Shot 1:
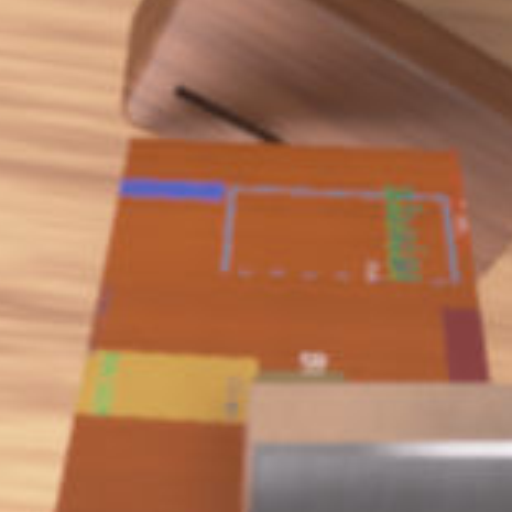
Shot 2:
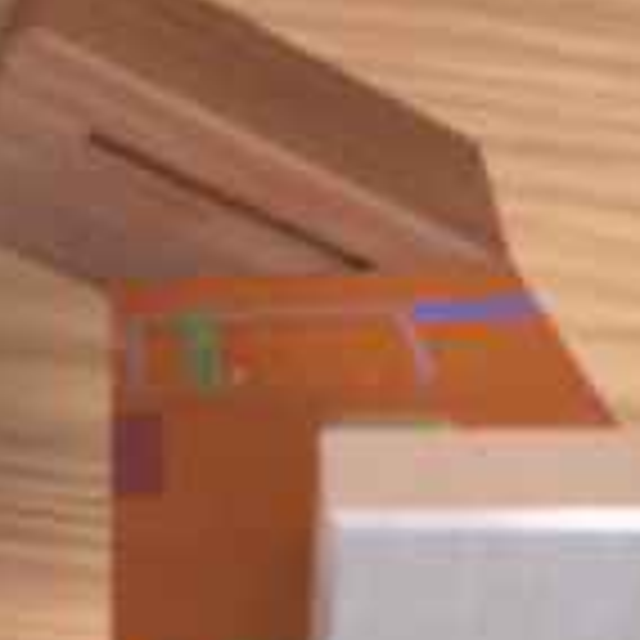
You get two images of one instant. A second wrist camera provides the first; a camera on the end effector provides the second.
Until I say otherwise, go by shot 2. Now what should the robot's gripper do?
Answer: Tilt the held card's back end 5° to the left and 9° away from the viewer, pivoting on its tip. Turn it 28° clockwise, as seen from its back end. Shift the held card 5 mm to the left and 6 mm toward the viewer. Then guide it straight in.

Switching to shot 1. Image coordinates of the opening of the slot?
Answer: (317, 164)

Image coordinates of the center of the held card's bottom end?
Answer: (292, 145)

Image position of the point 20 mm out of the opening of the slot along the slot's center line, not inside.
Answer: (329, 223)

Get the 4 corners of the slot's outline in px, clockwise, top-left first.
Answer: (180, 84), (446, 226), (439, 234), (174, 95)

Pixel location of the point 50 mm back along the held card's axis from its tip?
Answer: (285, 370)

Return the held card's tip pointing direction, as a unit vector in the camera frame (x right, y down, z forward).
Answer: [0.08, -0.79, 0.61]

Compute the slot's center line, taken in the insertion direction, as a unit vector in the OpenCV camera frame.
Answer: [0.00, -0.68, 0.73]

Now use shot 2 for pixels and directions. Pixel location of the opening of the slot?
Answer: (277, 225)

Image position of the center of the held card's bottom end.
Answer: (314, 274)

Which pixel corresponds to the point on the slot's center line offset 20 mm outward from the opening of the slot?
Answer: (280, 310)

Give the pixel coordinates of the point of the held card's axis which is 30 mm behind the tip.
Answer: (347, 377)

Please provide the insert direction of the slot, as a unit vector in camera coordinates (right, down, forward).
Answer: [0.00, -0.68, 0.73]

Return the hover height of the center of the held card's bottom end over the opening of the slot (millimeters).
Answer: 4 mm

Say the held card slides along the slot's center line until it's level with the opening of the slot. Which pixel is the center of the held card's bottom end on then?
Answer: (313, 258)

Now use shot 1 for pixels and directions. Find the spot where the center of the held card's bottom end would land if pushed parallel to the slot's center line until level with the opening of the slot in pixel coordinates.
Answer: (290, 135)
